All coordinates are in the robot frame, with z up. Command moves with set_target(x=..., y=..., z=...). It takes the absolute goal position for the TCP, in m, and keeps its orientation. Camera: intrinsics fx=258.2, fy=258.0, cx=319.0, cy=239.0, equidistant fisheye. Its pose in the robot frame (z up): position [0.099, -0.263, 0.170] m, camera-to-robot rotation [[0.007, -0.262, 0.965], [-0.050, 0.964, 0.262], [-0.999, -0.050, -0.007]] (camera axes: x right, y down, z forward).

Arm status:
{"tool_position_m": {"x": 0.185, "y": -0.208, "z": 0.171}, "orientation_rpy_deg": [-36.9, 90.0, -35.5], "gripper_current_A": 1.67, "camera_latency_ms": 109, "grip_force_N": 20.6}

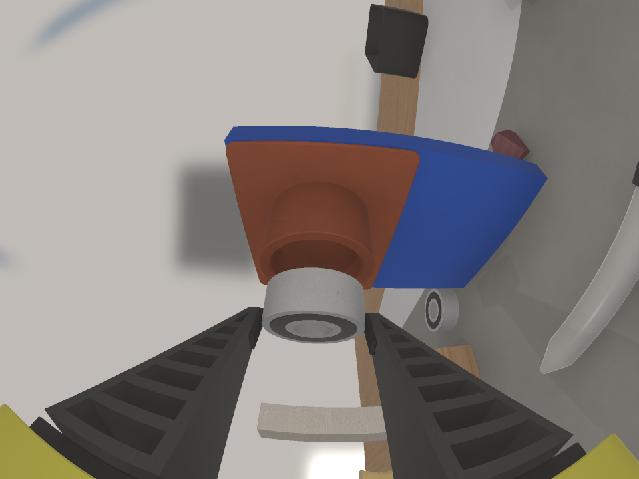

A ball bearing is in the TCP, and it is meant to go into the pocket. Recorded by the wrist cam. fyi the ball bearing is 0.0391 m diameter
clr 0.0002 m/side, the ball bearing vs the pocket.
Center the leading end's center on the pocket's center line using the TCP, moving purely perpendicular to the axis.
set_target(x=0.185, y=-0.208, z=0.171)
